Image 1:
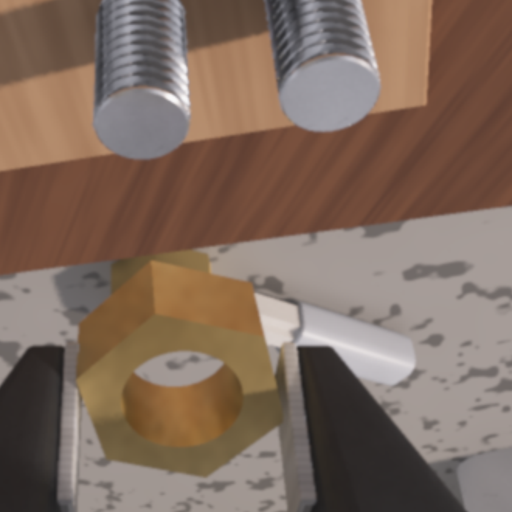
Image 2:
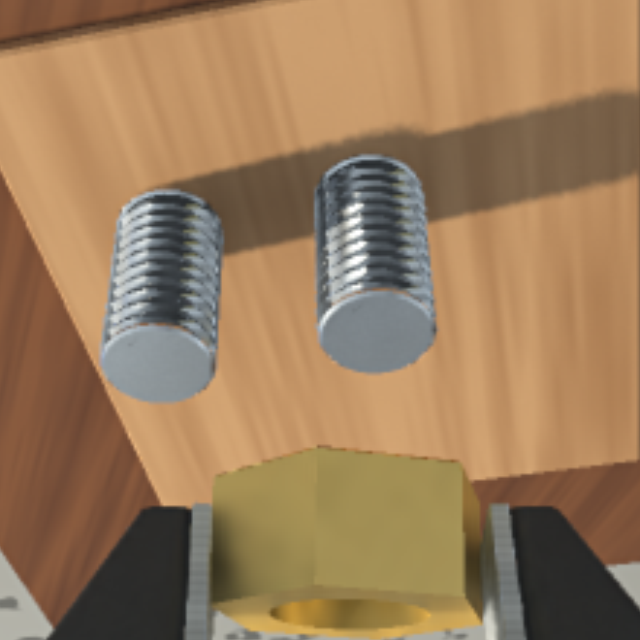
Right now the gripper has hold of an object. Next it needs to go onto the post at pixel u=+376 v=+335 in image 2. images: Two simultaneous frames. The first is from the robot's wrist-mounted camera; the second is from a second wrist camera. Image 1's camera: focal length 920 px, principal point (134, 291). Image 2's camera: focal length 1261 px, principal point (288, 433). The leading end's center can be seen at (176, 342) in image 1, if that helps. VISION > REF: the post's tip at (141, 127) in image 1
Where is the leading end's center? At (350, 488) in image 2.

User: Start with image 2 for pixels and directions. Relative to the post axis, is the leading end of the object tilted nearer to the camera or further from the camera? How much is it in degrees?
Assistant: Nearer, 21 deg

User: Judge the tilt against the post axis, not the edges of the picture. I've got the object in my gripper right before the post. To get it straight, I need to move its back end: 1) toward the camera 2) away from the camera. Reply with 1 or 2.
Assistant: 1
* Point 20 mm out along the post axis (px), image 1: (142, 221)

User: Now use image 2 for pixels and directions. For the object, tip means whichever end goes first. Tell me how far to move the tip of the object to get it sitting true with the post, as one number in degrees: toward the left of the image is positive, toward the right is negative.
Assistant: 3°
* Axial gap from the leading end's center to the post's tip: 34 mm

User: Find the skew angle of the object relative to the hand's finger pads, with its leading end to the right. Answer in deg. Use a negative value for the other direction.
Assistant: 1
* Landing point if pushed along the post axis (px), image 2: (342, 271)
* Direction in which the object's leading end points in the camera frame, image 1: [-0.02, -0.54, 0.84]

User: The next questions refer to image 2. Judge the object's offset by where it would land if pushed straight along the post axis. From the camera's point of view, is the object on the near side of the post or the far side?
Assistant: The near side.

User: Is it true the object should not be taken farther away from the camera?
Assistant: No
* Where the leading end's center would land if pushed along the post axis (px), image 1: (170, 176)
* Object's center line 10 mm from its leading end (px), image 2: (349, 580)
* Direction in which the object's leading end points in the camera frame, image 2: [0.02, -0.95, 0.33]
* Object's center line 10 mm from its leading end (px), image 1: (180, 384)

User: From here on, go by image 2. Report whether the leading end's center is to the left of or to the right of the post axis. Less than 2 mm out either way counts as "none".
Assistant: Left

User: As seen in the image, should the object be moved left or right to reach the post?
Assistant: Right

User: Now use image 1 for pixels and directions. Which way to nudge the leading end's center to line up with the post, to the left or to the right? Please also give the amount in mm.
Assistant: Left, 4 mm
